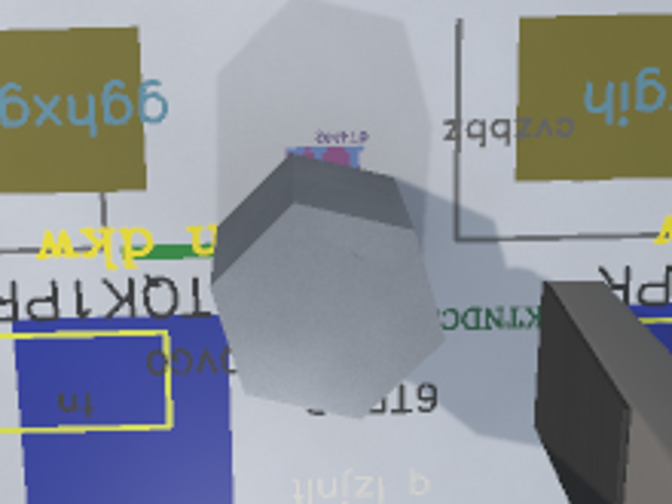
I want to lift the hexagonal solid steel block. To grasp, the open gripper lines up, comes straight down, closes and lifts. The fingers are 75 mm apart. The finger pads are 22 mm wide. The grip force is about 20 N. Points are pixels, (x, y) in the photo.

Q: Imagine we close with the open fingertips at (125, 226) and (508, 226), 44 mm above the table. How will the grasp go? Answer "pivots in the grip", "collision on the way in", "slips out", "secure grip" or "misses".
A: misses
